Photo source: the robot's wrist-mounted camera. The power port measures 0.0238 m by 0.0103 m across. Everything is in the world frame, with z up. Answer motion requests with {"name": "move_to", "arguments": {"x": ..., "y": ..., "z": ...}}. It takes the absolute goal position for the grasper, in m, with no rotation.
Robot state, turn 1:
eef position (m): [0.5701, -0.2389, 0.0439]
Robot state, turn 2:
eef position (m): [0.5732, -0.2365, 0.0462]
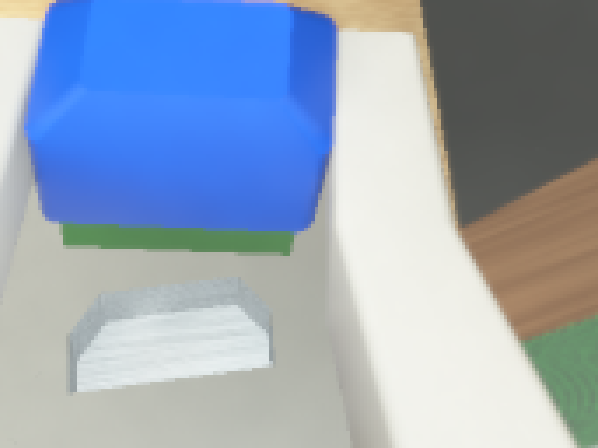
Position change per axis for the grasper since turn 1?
[0.0031, 0.0024, 0.0023]
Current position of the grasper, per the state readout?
[0.5732, -0.2365, 0.0462]
